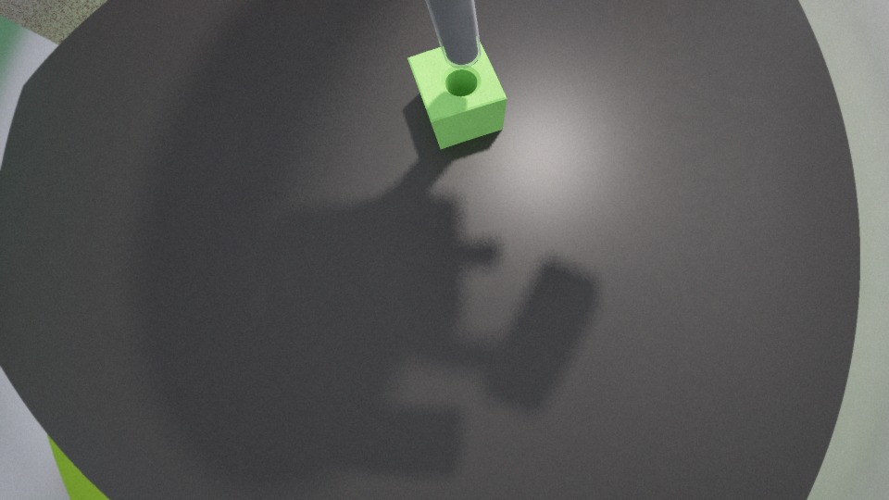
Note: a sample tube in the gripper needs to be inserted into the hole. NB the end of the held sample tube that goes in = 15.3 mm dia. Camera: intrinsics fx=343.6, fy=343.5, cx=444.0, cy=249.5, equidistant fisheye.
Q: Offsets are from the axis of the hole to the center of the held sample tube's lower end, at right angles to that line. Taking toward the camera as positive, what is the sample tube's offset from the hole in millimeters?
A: 3.5 mm
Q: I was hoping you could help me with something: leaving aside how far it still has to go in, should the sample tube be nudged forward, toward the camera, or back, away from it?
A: back
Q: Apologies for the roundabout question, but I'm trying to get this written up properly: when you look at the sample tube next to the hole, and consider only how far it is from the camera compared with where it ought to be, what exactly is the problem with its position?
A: It's too close to the camera
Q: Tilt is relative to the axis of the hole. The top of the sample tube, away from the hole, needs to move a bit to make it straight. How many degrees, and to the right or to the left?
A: 3° to the right
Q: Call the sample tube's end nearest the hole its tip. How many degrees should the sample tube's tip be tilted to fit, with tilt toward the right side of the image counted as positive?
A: -3°
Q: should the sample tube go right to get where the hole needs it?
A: no
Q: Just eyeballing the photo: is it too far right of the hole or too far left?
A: It's too far right.
